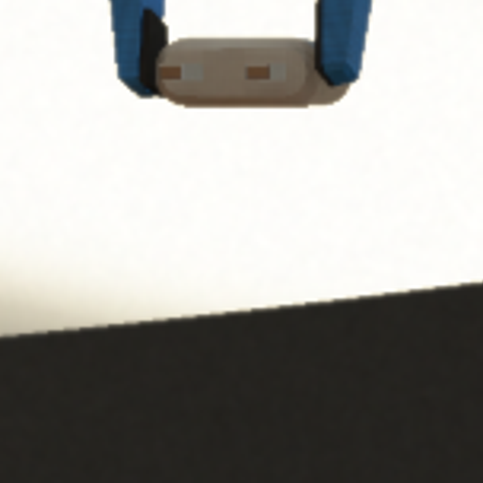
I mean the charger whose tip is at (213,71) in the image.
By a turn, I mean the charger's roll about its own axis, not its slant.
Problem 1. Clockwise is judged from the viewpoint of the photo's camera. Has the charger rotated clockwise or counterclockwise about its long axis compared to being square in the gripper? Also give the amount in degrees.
Clockwise, 4°
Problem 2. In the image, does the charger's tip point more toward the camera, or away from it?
Toward
